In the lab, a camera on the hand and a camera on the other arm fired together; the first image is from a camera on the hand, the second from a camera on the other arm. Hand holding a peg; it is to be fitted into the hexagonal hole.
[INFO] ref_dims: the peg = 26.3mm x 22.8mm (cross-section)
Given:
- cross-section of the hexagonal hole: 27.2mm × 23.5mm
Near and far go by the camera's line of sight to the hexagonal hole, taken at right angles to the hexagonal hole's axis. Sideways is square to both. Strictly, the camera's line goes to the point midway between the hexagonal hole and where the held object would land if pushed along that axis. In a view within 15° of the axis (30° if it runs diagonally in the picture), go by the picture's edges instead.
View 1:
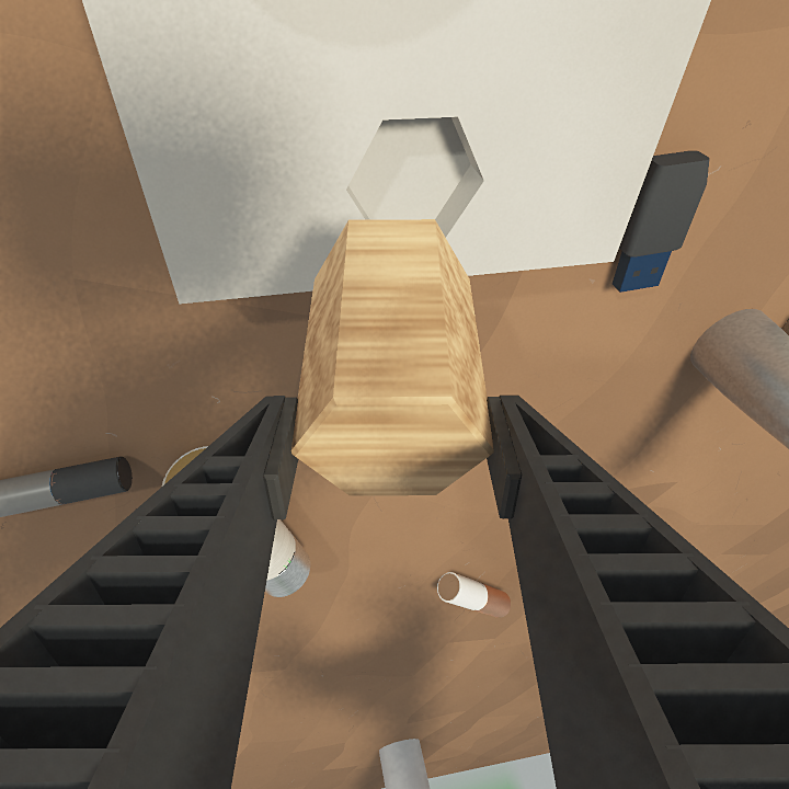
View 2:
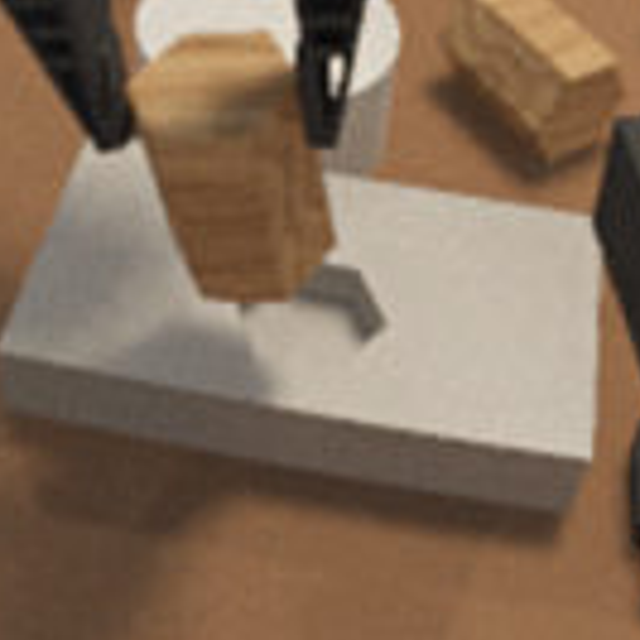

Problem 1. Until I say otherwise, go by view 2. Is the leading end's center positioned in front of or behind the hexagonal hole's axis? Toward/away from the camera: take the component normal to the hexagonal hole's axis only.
In front
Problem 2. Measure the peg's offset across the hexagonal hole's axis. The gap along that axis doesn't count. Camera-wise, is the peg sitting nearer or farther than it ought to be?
nearer
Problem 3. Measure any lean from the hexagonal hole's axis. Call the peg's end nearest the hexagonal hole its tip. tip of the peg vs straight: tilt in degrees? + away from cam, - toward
+5°
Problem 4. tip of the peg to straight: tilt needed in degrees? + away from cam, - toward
-5°
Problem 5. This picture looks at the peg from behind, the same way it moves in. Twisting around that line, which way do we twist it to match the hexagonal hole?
Clockwise.
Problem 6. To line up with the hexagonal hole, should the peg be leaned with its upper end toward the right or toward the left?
Its upper end should be leaned toward the right.
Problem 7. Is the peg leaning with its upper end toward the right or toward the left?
Its upper end is leaning toward the left.
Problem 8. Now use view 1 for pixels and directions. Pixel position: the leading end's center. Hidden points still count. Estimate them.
(392, 276)
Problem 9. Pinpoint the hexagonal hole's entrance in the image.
(416, 185)
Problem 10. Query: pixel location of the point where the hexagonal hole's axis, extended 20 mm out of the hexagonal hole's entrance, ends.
(446, 236)
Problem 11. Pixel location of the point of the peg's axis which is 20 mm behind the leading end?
(392, 364)
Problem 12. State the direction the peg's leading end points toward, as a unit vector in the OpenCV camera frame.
[0.00, -0.78, 0.62]
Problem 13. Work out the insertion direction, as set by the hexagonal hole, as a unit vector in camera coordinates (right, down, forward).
[-0.22, -0.70, 0.68]
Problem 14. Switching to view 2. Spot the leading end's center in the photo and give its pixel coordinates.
(256, 246)
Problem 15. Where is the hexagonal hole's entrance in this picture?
(309, 310)
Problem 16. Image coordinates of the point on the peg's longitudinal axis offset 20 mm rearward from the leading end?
(232, 159)
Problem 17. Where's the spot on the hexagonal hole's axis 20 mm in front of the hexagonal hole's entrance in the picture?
(319, 227)
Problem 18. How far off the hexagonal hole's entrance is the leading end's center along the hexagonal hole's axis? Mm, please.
20 mm
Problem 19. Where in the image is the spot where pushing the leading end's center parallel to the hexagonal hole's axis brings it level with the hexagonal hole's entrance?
(250, 330)
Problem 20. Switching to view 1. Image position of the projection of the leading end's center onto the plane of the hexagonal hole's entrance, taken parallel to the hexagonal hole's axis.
(370, 221)
